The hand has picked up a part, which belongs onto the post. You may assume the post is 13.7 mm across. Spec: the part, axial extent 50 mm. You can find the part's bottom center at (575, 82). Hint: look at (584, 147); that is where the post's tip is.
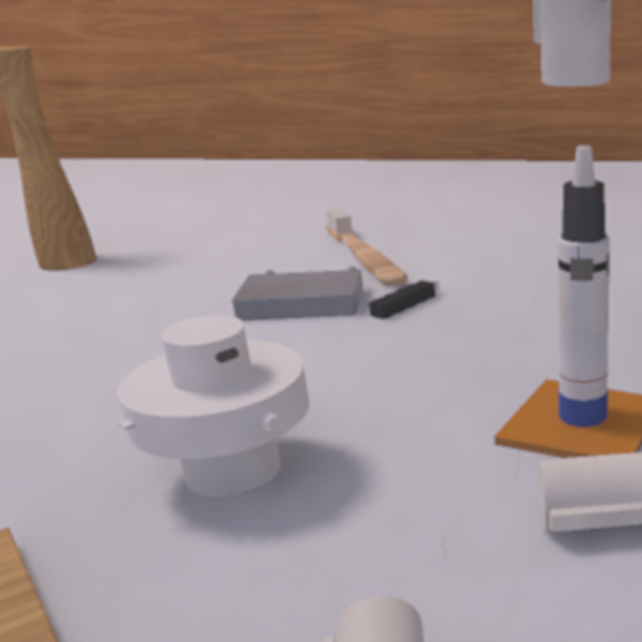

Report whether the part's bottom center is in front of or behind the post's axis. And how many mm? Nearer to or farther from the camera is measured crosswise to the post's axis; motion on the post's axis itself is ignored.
Hard to tell from this view: probably between 1.0 mm in front and 10.0 mm behind. A closer look or another angle would help.
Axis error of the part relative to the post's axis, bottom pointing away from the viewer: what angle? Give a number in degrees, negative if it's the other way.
0.0
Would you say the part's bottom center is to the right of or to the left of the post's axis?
left
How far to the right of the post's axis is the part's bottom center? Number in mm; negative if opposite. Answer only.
-2.4
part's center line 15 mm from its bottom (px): (575, 24)
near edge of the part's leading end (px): (575, 86)
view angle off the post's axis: 79.3°
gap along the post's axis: 17.8 mm
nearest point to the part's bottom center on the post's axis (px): (584, 82)
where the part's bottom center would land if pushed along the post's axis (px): (575, 146)
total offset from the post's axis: 2.7 mm
